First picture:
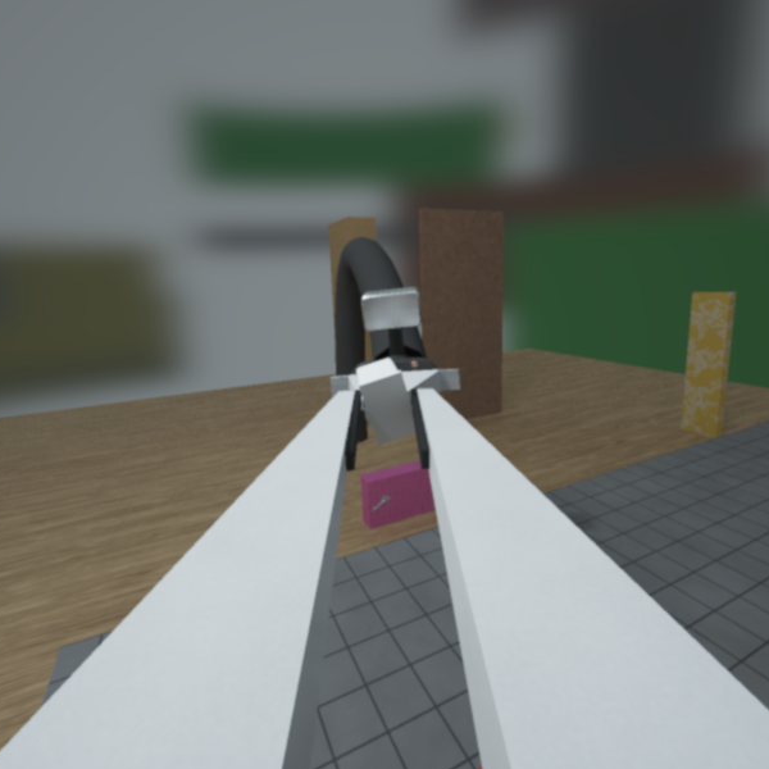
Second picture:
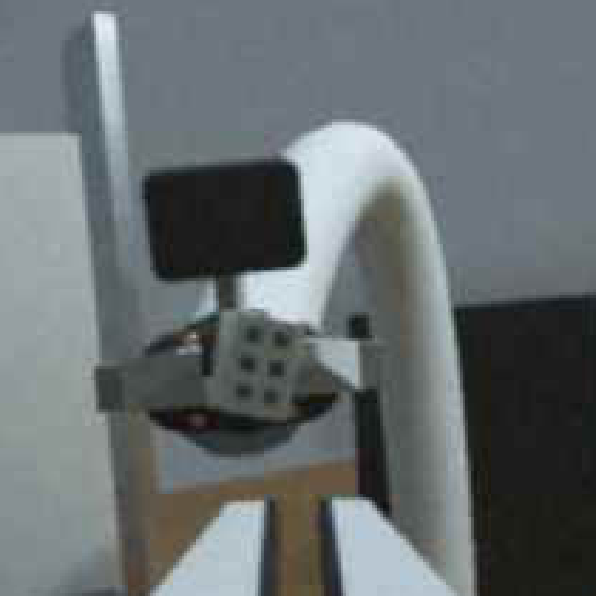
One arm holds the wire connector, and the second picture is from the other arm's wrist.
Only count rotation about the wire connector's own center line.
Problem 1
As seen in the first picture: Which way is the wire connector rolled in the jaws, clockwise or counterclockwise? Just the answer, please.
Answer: counterclockwise
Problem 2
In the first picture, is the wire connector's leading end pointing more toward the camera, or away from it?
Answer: away
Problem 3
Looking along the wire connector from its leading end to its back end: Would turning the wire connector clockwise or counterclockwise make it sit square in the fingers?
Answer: counterclockwise
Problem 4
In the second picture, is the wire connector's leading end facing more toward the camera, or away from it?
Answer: toward
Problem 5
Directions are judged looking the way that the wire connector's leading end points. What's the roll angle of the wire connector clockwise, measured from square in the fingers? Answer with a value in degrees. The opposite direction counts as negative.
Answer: -16
